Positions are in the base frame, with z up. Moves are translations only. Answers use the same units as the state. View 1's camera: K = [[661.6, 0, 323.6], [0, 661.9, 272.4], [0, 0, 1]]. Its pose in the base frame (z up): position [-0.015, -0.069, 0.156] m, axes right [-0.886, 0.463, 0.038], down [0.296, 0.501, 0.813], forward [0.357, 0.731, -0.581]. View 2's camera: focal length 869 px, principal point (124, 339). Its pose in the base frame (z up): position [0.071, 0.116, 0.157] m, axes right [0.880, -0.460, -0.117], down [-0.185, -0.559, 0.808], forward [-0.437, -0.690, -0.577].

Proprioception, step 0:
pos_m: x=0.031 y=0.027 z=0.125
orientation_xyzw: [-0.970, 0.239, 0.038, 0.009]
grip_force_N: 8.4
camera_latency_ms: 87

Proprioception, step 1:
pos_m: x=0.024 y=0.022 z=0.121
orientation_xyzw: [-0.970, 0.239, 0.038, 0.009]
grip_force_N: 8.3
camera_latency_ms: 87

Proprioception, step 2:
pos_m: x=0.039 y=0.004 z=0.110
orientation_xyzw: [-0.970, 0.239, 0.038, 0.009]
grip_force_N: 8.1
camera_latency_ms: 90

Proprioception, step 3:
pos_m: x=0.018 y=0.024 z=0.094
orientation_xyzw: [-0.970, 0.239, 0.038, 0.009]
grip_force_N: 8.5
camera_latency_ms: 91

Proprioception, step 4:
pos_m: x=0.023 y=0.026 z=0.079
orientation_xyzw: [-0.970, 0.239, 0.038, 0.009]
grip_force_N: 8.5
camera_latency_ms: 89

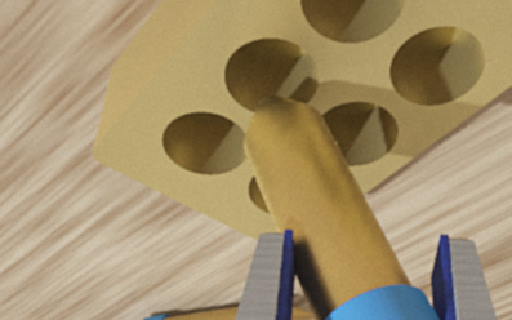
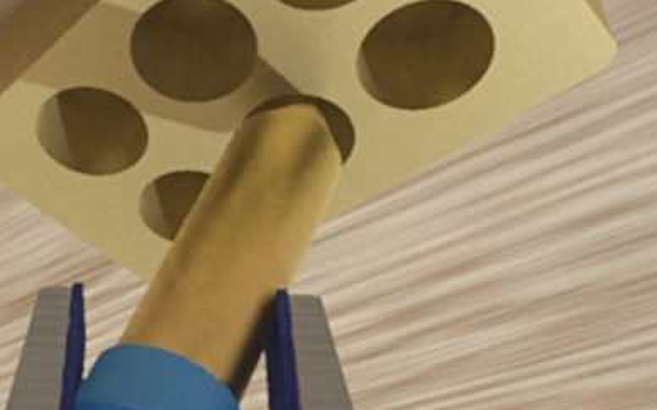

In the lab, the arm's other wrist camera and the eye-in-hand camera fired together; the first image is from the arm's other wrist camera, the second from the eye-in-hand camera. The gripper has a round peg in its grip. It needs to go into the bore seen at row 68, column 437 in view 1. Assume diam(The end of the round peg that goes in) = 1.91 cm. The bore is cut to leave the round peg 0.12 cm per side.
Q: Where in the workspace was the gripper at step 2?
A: x=0.039 y=0.004 z=0.110
